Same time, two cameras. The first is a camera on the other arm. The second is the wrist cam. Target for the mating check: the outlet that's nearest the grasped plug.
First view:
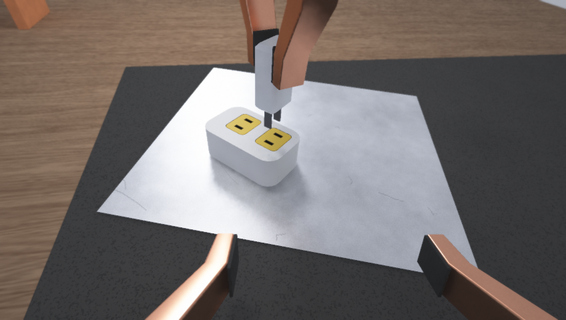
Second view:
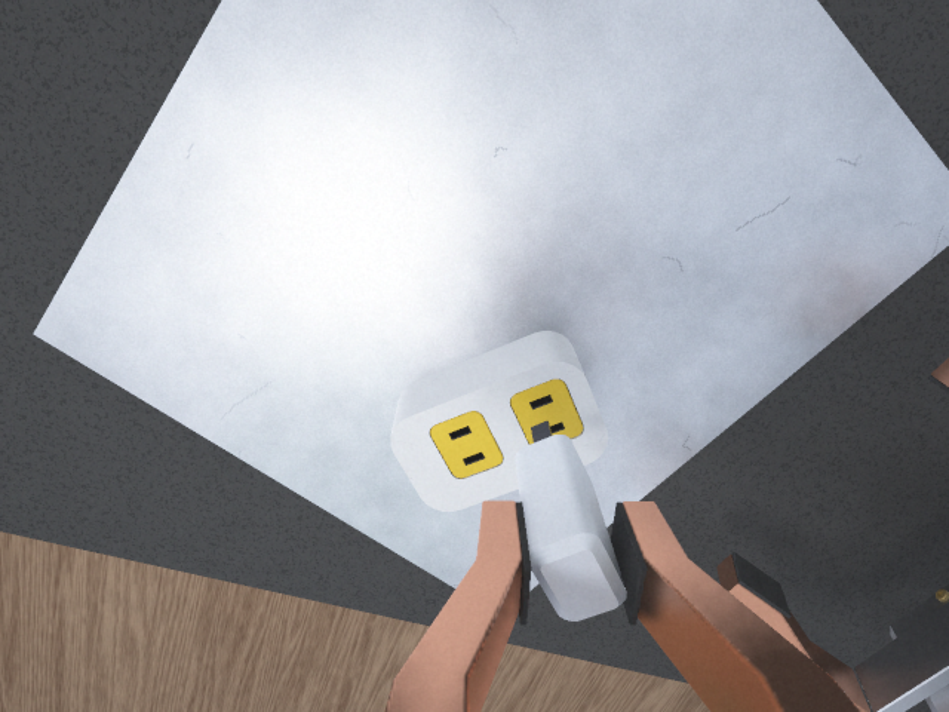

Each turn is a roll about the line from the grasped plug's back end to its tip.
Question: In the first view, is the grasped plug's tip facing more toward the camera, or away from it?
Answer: Away
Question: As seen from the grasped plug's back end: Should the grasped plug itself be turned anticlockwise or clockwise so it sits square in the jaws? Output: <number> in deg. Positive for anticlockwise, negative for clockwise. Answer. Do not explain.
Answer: -27
